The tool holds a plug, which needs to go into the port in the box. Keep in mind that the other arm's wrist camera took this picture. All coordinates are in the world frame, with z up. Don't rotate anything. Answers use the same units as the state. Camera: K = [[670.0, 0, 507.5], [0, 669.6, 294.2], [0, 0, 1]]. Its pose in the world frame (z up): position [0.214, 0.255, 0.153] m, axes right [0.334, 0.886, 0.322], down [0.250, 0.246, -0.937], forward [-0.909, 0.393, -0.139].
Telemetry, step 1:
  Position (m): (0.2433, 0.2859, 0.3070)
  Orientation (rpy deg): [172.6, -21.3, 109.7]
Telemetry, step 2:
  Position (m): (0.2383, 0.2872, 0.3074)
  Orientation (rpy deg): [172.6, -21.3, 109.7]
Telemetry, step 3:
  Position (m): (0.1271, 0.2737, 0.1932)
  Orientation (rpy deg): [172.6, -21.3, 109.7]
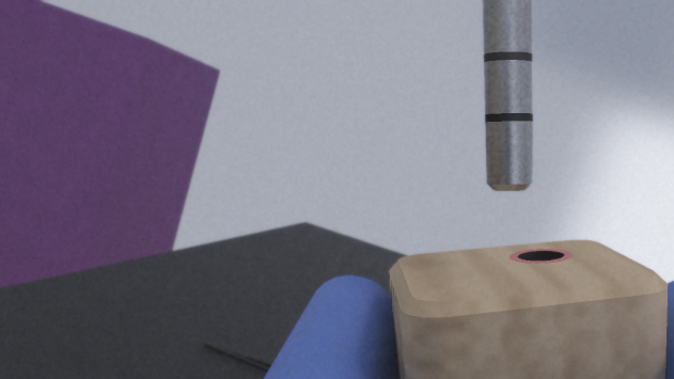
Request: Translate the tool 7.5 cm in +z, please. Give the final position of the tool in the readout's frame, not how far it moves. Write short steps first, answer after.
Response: Now at (0.1271, 0.2737, 0.1932)
Move by (0.0000, 0.0000, 0.0750)
x: 0.1271 + 0.0000 = 0.1271
y: 0.2737 + 0.0000 = 0.2737
z: 0.1932 + 0.0750 = 0.2682
So: (0.1271, 0.2737, 0.2682)
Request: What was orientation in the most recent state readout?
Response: [172.6, -21.3, 109.7]
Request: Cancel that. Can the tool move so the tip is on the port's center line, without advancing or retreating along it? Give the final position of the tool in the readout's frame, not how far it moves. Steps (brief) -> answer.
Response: Now at (0.1271, 0.2737, 0.1932)
Move by (-0.0038, 0.0054, 0.0022)
x: 0.1271 - 0.0038 = 0.1233
y: 0.2737 + 0.0054 = 0.2791
z: 0.1932 + 0.0022 = 0.1954
So: (0.1233, 0.2791, 0.1954)
